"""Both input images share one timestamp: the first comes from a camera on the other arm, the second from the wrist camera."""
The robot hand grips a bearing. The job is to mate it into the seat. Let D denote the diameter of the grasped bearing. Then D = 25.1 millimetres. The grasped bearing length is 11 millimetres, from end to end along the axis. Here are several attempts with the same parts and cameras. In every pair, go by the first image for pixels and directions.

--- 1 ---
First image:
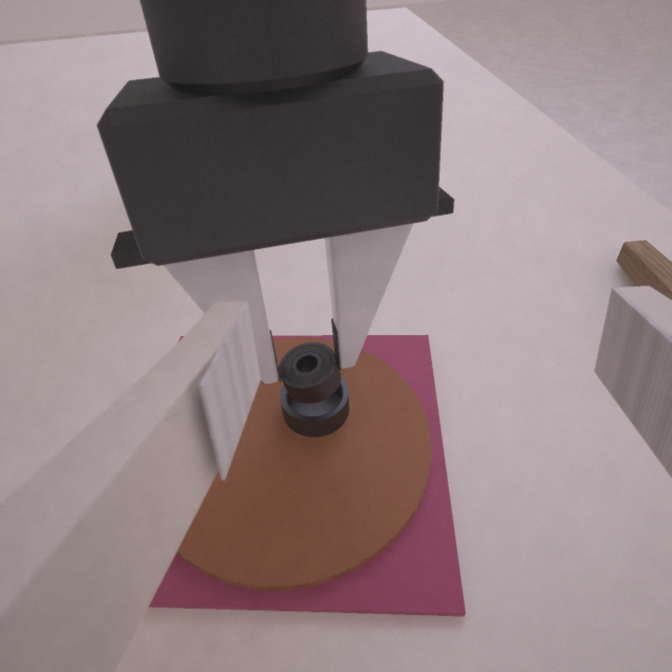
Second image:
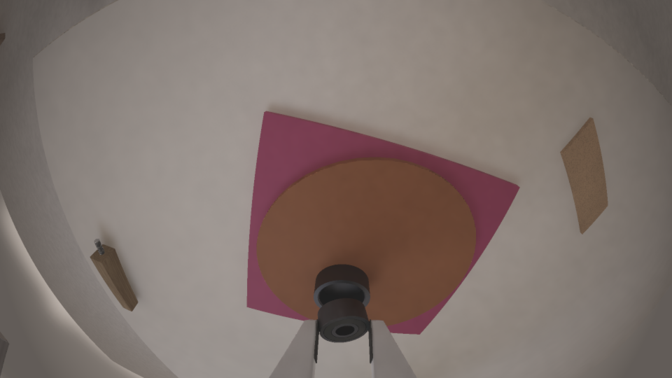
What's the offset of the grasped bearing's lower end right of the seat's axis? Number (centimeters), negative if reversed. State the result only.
0.03
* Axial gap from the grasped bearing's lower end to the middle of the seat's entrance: 1.23 cm

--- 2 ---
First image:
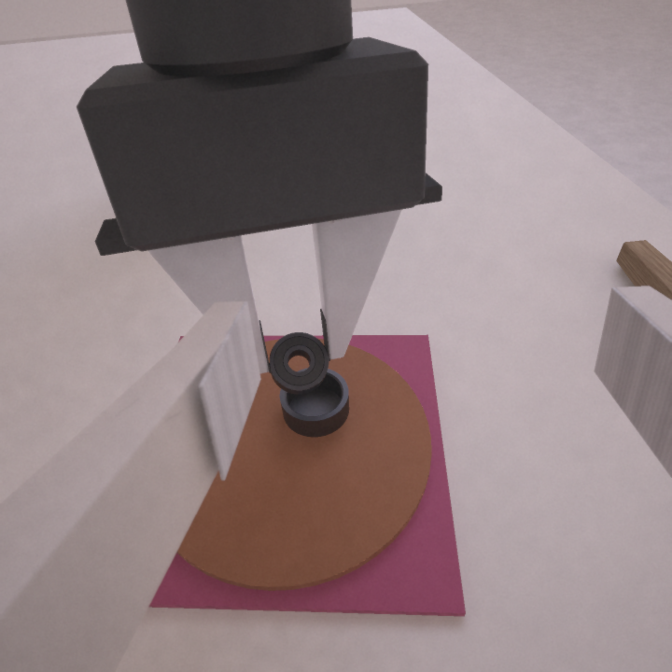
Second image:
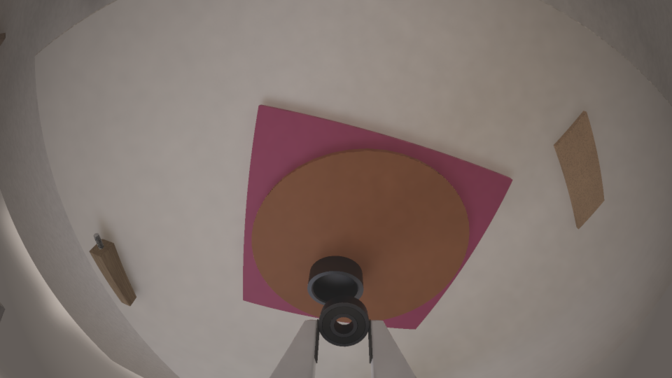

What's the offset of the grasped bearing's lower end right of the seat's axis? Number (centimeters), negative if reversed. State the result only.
-0.54
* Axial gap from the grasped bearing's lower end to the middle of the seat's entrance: 1.64 cm
